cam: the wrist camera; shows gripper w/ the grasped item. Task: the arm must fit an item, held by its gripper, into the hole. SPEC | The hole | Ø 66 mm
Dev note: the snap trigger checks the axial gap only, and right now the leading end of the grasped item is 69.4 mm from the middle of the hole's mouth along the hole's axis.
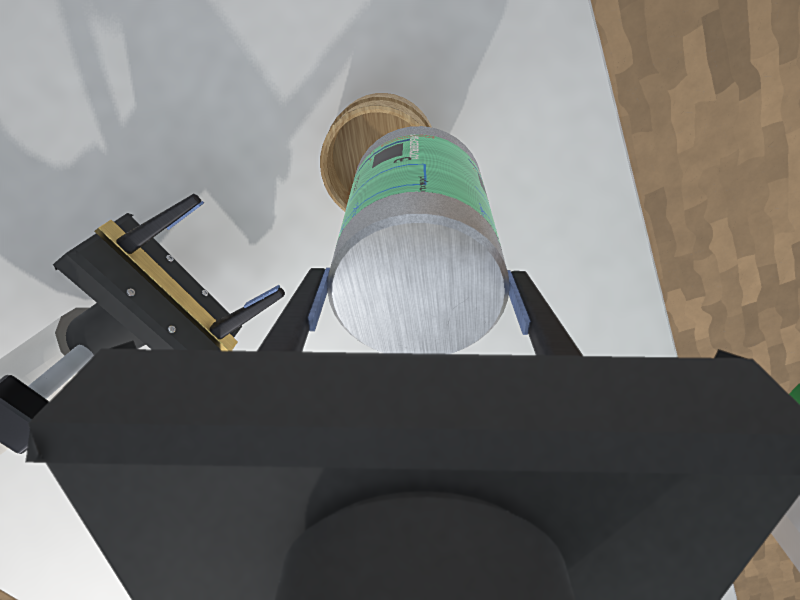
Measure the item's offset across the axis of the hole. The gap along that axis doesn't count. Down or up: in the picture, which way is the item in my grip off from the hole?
up

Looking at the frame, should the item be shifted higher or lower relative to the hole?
Lower

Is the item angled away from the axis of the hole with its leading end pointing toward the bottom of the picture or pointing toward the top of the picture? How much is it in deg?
9° up

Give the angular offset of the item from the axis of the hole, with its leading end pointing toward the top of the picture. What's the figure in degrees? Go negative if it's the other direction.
9
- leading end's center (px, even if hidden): (417, 189)
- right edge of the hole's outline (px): (430, 168)
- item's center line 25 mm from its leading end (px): (417, 213)
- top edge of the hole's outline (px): (376, 112)
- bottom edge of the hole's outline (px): (379, 218)
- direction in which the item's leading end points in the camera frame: [0.02, -0.62, 0.78]
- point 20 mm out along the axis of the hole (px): (376, 176)
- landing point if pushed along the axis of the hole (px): (416, 158)
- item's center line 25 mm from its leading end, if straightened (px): (418, 205)
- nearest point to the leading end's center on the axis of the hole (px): (368, 201)
